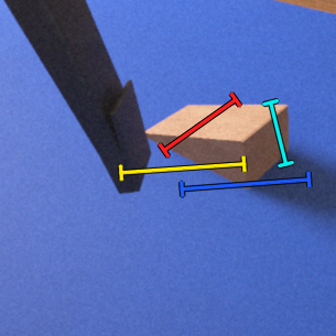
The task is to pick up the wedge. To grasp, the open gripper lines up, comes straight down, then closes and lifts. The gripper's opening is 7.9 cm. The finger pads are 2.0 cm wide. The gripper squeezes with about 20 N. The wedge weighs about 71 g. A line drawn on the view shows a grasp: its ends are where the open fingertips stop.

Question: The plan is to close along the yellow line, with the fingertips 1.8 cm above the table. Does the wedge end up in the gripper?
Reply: No.
